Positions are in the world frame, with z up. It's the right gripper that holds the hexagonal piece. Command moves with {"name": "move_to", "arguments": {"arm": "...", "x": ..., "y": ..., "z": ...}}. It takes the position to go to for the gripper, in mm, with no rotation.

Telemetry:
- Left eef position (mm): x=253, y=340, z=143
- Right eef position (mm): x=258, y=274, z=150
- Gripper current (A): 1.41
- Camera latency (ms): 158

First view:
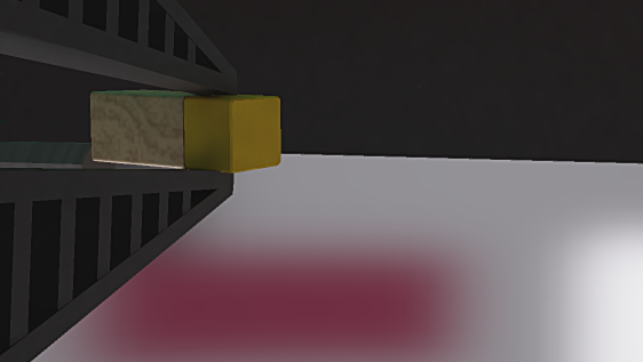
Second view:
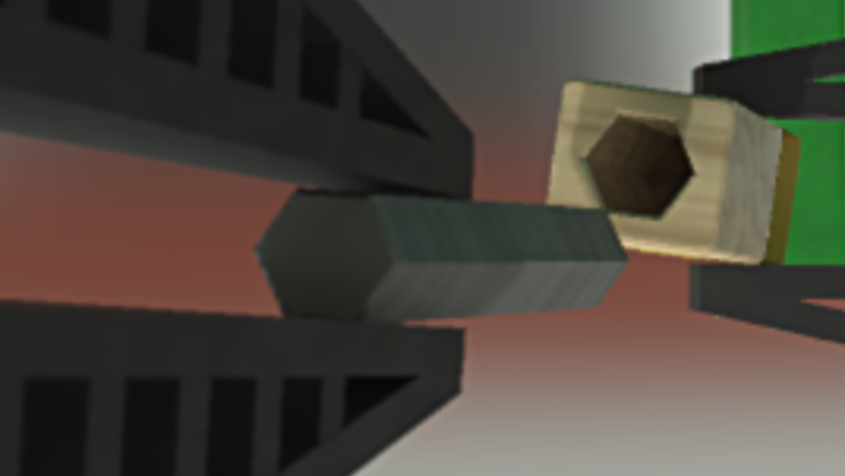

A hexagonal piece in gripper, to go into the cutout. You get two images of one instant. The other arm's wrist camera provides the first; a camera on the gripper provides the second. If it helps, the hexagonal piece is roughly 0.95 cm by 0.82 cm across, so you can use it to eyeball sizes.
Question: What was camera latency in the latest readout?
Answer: 158 ms
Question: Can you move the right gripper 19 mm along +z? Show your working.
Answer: Now at x=258, y=274, z=150
Move by x=0, y=0, z=19
x: 258 + 0 = 258
y: 274 + 0 = 274
z: 150 + 19 = 169
=> {"name": "move_to", "arguments": {"arm": "right", "x": 258, "y": 274, "z": 169}}
